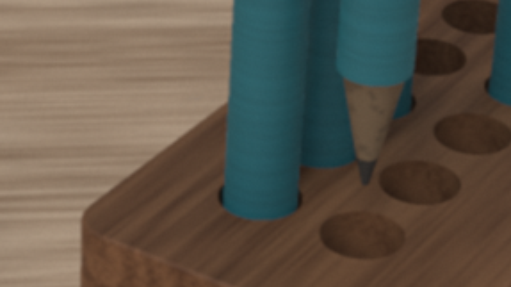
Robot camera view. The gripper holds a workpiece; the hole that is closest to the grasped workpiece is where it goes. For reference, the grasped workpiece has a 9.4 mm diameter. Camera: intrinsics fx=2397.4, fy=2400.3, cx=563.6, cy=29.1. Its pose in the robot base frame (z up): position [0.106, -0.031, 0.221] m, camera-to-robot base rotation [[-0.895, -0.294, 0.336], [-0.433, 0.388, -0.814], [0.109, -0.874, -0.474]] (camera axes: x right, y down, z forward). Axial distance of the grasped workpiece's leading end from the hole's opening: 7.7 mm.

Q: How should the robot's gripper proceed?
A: It's lined up and straight, so guide it straight in.
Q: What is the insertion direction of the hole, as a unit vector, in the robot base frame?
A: [0.00, 0.00, -1.00]
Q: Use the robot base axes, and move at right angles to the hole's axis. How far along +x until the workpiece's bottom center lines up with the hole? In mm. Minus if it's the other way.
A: 0
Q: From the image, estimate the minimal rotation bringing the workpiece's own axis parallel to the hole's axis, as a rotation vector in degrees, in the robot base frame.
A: [0, 0, 0]
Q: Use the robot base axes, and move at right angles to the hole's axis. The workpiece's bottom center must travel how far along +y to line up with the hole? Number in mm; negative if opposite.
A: 0
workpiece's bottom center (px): (365, 183)
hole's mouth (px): (362, 234)
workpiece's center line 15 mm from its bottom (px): (373, 78)
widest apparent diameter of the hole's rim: 86 px
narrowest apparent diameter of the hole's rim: 48 px
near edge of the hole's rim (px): (360, 259)
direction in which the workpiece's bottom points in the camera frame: [-0.11, 0.87, 0.48]
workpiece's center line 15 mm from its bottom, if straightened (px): (373, 78)
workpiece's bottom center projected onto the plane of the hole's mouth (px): (360, 235)
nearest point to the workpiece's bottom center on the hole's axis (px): (366, 182)
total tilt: 0°
